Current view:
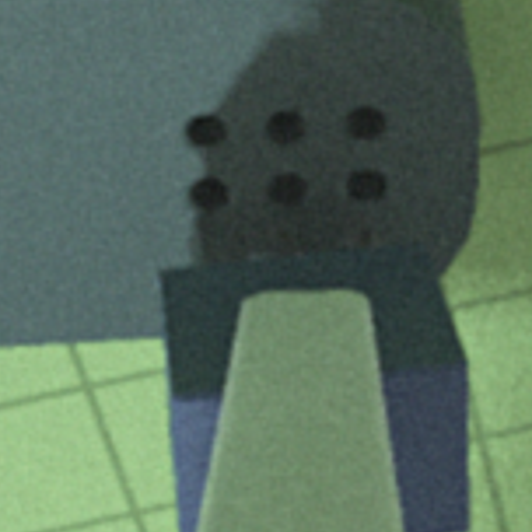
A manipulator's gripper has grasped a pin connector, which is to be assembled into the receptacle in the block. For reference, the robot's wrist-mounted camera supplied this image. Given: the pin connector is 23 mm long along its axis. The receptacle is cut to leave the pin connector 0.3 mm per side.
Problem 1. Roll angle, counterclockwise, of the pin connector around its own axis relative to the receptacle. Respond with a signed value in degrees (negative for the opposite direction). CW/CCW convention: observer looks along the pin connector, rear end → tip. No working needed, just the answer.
0

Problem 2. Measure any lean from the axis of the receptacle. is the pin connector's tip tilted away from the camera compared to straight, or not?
yes

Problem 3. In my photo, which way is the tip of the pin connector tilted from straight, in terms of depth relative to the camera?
Away from the camera

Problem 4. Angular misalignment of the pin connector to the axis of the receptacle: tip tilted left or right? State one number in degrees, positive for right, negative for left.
-5

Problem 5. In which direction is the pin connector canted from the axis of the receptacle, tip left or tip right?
left

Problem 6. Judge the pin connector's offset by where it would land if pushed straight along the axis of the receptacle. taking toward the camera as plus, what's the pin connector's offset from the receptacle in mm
-7.8 mm

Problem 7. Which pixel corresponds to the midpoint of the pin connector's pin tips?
(281, 269)

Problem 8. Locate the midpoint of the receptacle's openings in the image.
(287, 161)

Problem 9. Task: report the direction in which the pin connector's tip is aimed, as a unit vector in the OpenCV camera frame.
[-0.21, -0.27, 0.94]

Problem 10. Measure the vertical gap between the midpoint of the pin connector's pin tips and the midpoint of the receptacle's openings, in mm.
1.4 mm

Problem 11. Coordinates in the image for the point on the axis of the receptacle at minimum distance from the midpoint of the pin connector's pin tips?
(288, 175)

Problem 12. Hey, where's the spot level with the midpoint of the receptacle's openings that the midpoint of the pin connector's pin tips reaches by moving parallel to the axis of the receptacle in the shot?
(281, 255)
